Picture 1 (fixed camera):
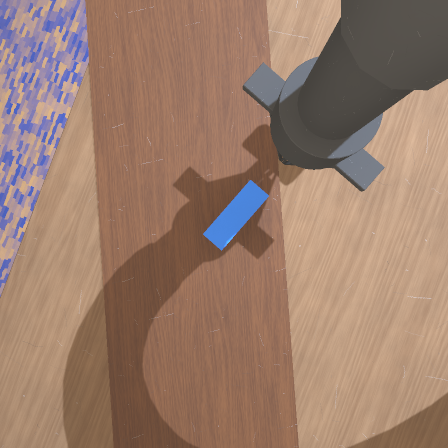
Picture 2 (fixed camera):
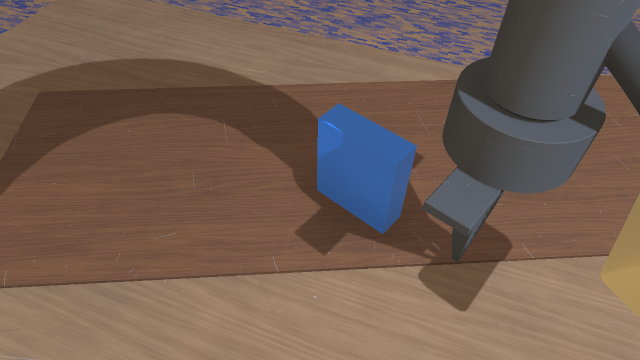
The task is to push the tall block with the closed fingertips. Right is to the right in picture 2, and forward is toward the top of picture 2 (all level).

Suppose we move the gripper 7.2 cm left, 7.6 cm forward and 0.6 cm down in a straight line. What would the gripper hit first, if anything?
The tall block
